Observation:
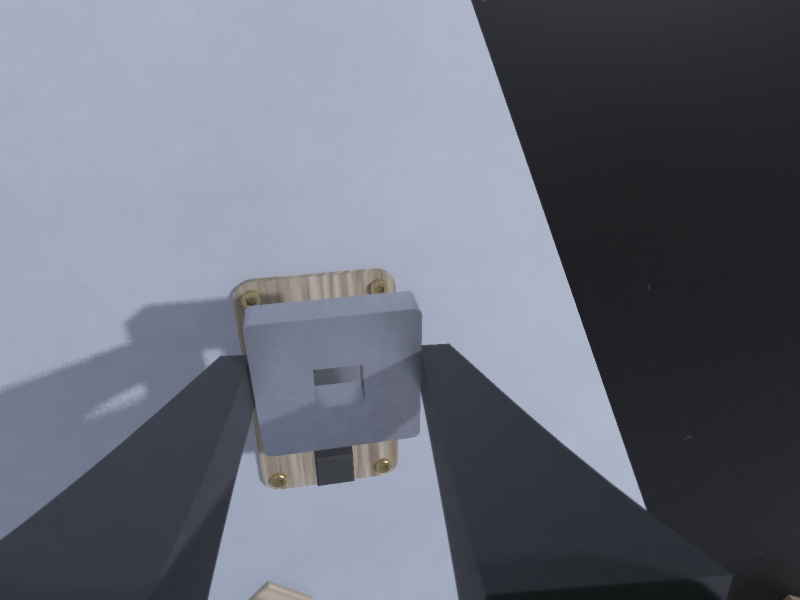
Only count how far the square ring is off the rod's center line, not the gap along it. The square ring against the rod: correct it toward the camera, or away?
away
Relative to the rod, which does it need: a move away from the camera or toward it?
away
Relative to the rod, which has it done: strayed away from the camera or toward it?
toward
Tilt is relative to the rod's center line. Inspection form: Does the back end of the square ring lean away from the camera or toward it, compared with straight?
The back end leans 2° away from the camera.
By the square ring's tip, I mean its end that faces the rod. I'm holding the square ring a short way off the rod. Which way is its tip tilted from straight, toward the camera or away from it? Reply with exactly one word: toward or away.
toward
